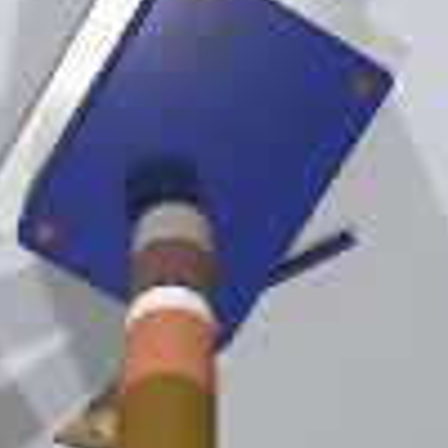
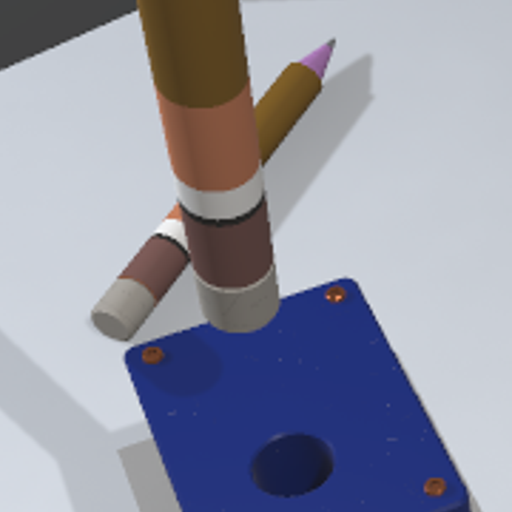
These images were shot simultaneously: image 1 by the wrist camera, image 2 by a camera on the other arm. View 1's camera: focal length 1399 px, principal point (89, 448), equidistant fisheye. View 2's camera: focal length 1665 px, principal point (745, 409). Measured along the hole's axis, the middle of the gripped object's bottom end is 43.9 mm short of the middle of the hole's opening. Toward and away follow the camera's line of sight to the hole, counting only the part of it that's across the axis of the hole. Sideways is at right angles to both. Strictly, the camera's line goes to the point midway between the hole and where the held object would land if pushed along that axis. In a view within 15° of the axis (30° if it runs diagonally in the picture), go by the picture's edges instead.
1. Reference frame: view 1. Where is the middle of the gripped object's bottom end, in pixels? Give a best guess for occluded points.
(173, 237)
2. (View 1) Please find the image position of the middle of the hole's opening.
(164, 195)
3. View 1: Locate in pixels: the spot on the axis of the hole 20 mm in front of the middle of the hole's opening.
(169, 216)
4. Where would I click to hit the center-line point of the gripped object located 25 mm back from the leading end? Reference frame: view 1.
(171, 302)
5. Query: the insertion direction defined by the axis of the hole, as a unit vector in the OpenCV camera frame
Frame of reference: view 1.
[0.01, -0.36, 0.93]
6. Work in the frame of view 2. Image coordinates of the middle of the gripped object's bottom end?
(240, 304)
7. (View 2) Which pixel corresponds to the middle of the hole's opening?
(293, 463)
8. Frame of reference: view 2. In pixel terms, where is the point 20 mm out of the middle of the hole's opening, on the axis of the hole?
(273, 396)
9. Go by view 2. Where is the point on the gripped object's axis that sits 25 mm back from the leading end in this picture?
(225, 216)
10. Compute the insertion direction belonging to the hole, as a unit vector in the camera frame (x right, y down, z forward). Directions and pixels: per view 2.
[-0.03, 0.65, 0.76]
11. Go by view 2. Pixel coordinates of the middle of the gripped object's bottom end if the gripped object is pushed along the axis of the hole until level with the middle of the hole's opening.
(286, 462)
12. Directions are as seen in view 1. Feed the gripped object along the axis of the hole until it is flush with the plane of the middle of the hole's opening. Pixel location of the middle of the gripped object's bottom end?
(162, 189)
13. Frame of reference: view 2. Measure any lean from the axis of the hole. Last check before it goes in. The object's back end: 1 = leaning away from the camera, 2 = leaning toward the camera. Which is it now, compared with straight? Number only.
2
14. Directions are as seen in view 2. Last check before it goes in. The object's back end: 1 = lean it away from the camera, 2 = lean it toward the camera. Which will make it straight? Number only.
1
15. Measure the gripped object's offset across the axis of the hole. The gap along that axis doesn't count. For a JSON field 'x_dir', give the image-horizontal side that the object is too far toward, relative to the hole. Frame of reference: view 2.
left
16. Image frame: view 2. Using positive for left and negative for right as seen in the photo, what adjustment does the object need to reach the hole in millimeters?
-1.1 mm
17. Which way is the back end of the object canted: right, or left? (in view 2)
It's canted right.
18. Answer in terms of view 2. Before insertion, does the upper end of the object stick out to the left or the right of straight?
right
